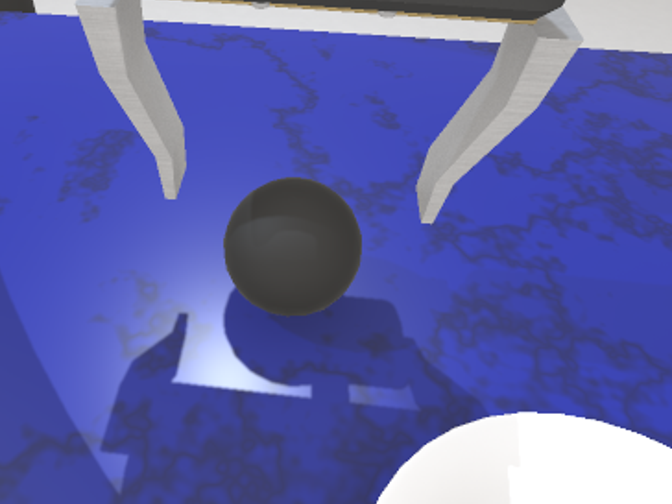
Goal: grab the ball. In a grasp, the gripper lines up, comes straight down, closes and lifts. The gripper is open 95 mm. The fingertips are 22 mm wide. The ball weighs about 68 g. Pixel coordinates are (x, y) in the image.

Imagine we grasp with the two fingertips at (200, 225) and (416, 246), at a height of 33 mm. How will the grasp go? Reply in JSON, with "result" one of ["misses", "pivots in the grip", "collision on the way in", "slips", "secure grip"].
{"result": "secure grip"}
